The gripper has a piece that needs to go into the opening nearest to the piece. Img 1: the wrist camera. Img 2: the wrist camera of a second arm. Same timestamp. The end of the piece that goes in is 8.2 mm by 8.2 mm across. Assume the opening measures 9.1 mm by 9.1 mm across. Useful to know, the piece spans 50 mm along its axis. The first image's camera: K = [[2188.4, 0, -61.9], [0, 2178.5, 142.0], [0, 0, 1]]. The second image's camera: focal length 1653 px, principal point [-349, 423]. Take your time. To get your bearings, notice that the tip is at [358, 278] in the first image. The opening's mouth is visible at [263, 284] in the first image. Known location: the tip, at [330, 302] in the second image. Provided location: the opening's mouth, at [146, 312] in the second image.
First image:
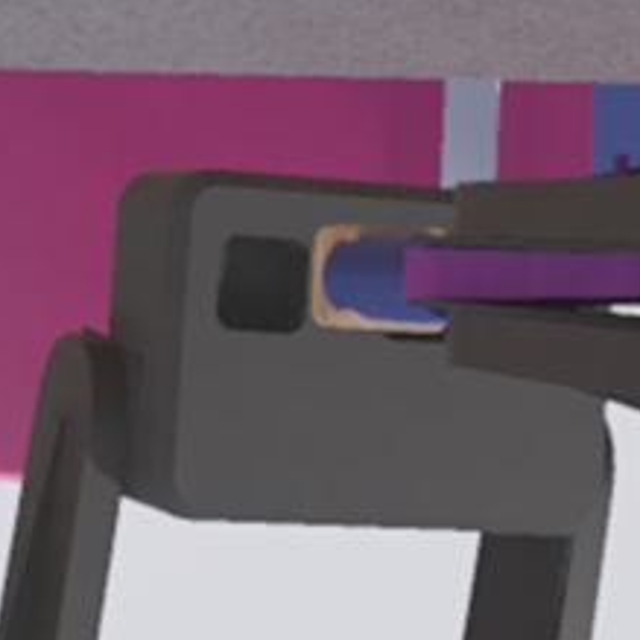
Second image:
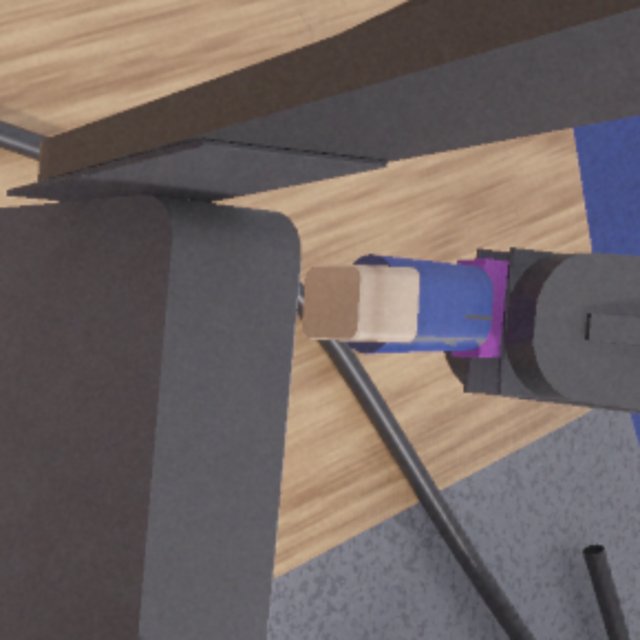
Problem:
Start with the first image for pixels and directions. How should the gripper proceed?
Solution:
Tilt the piece's back end 3° farther from the camera, pivoting on its tip. Move the piece 1 mm down in the image and 3 mm farther from the camera. Then slide it straight in.
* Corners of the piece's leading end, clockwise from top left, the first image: [316, 228], [403, 234], [399, 328], [311, 322]
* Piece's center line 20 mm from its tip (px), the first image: [468, 278]
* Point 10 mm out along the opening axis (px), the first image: [308, 288]
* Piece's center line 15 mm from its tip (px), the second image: [430, 306]
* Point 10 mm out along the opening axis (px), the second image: [223, 319]
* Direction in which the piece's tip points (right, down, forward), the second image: [-0.91, 0.00, -0.41]
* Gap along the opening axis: 26 mm
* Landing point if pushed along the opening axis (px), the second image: [139, 283]
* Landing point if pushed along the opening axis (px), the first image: [235, 267]

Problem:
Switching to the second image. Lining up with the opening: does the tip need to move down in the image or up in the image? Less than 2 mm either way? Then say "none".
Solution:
Down
